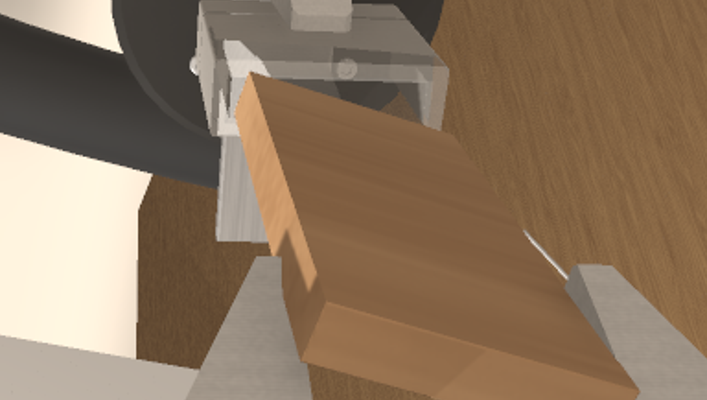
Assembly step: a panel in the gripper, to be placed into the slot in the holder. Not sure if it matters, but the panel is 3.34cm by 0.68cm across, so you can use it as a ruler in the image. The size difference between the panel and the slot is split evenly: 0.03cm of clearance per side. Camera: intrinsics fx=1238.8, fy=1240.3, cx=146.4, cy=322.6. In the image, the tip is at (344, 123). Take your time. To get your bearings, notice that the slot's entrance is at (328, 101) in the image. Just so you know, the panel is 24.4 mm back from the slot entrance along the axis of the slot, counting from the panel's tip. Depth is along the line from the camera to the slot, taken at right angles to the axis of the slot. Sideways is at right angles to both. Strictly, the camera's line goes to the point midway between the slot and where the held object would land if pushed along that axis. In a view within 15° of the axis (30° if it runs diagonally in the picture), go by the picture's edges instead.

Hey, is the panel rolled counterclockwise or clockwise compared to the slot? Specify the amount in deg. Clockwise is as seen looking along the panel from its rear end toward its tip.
clockwise, 15.7°
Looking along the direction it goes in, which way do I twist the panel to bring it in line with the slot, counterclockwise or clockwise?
Twist it 15.7° counterclockwise.
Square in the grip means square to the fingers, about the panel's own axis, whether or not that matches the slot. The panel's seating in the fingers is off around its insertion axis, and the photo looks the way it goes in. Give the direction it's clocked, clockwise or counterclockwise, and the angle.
clockwise, 15.7°
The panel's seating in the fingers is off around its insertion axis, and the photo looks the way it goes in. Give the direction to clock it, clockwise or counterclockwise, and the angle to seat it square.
counterclockwise, 15.7°
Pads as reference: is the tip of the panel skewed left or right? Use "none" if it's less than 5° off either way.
none
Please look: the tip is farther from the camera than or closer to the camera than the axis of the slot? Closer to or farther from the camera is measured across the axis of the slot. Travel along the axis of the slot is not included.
closer
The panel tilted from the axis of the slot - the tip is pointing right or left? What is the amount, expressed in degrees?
0.0°
